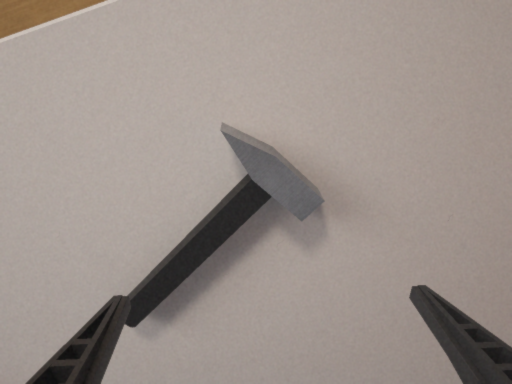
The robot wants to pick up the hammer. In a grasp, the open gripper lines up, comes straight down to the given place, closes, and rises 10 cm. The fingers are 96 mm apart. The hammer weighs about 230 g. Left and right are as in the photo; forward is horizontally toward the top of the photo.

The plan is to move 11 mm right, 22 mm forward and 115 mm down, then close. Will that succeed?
Yes.
